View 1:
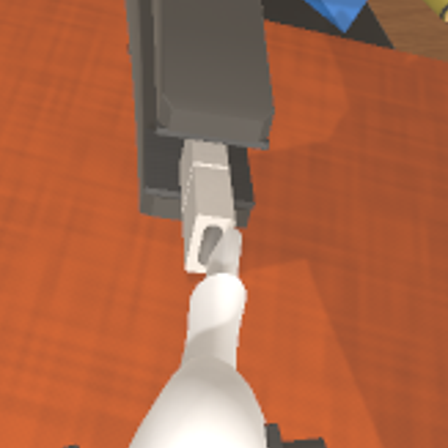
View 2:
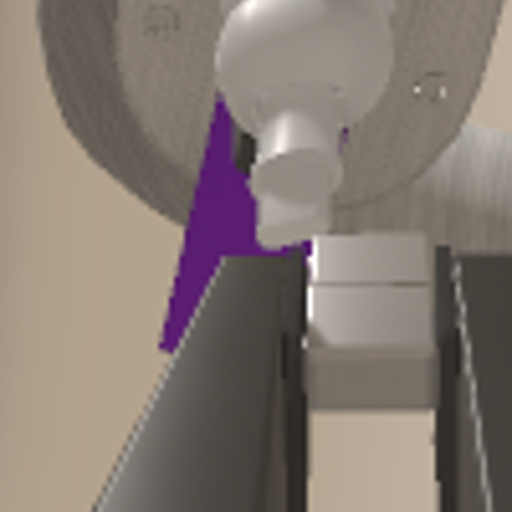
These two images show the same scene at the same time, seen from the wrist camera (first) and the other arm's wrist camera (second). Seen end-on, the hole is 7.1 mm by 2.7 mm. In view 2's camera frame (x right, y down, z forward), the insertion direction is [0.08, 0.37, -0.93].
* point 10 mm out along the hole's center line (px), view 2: [369, 222]

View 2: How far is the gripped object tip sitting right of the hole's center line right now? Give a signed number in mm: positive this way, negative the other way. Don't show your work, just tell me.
-6.7

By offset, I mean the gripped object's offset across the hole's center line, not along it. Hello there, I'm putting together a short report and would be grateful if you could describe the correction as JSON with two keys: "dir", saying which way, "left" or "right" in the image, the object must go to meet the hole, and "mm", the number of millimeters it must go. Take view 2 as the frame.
{"dir": "right", "mm": 6.7}
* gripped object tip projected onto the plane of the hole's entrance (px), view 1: [221, 206]

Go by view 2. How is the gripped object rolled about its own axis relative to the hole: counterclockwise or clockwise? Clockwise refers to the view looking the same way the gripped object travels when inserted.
clockwise
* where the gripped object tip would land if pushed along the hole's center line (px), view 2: [290, 267]

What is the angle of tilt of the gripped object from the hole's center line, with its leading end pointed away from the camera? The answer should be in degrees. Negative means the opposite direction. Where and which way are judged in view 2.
10

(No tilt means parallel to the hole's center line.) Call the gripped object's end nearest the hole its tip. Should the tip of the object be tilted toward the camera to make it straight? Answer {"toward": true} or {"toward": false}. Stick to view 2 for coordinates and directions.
{"toward": true}
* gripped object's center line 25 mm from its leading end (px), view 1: [202, 401]

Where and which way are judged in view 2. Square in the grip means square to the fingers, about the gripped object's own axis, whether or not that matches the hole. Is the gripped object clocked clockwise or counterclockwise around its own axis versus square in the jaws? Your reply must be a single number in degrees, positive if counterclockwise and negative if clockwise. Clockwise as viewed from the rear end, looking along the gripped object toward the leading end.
-30
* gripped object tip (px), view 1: [225, 247]
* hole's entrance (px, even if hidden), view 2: [370, 263]
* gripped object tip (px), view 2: [293, 233]
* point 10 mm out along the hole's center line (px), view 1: [214, 299]
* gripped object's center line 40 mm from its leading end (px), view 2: [305, 39]
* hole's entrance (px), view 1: [210, 245]

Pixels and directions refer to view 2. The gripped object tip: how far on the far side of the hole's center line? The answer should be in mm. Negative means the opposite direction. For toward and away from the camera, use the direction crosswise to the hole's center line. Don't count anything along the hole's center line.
0.6

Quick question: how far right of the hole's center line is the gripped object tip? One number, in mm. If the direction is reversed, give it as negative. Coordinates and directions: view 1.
2.0

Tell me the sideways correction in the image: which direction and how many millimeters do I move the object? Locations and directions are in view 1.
Left, 2.0 mm
